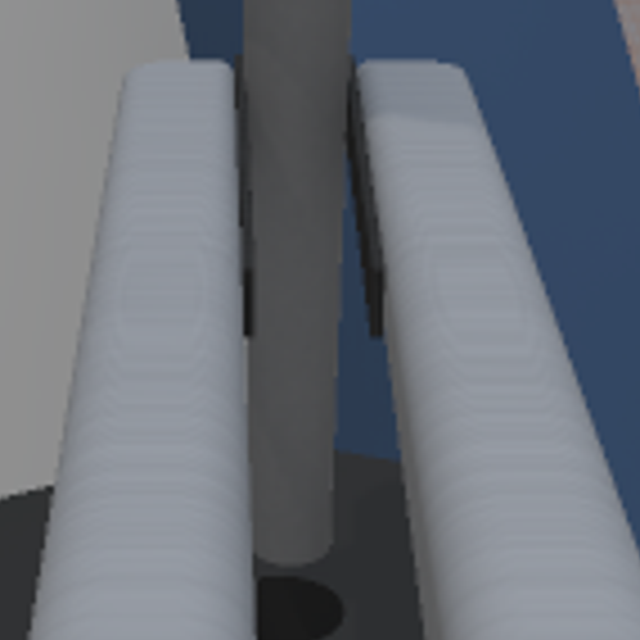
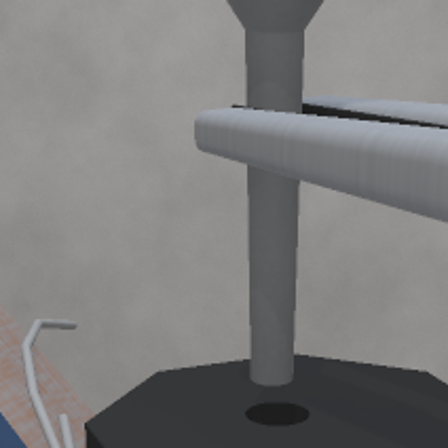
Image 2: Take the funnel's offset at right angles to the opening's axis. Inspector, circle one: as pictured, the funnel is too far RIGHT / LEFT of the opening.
Left
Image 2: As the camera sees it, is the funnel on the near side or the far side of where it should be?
the far side
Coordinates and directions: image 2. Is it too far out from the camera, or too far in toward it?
Too far out from the camera, 1.5 mm.
